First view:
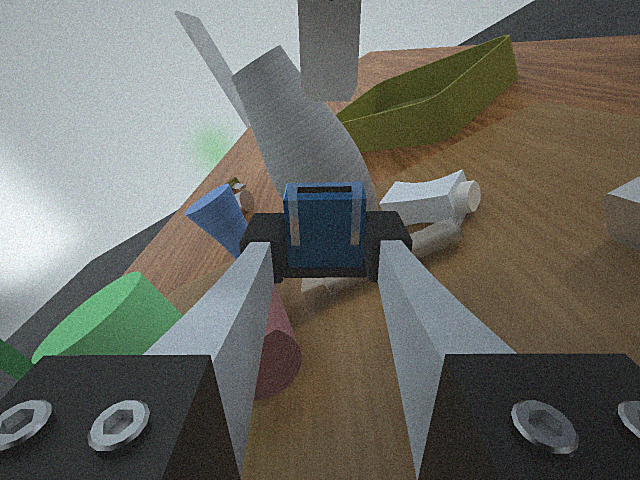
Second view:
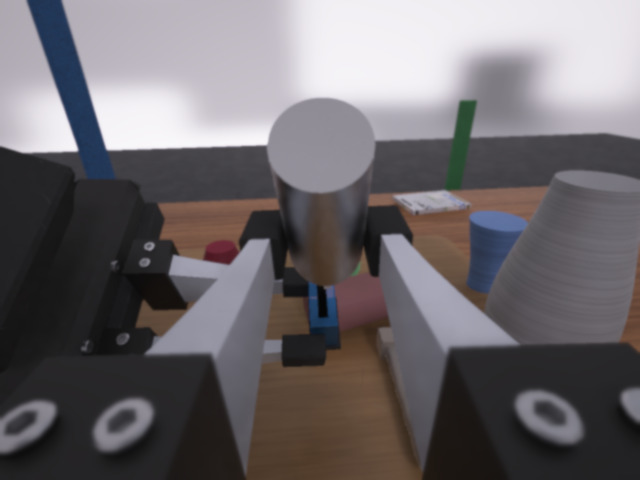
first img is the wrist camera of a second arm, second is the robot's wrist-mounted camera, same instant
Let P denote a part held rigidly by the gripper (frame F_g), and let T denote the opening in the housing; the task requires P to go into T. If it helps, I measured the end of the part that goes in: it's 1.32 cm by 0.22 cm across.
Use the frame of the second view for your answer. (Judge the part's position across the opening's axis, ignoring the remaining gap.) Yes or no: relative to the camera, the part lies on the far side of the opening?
No
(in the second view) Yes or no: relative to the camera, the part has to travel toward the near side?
No
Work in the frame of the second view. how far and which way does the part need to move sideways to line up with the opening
2.3 mm left
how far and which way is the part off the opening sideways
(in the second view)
2.3 mm right
